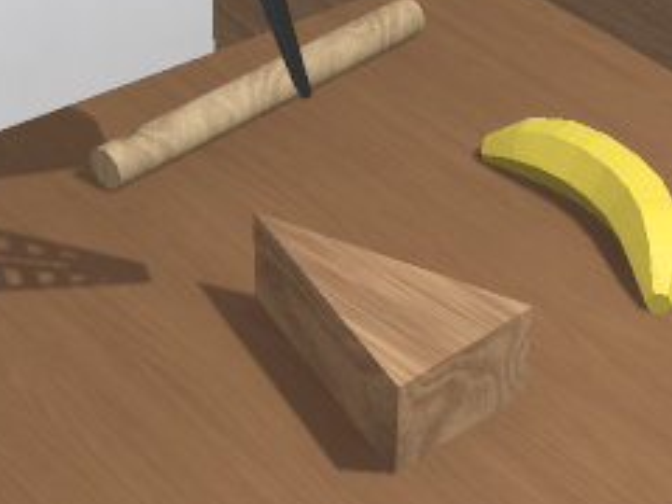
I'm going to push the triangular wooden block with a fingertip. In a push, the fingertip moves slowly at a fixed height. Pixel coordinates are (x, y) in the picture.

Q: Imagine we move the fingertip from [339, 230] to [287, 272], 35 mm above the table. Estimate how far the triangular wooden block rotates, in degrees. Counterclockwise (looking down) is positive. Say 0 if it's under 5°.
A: 23
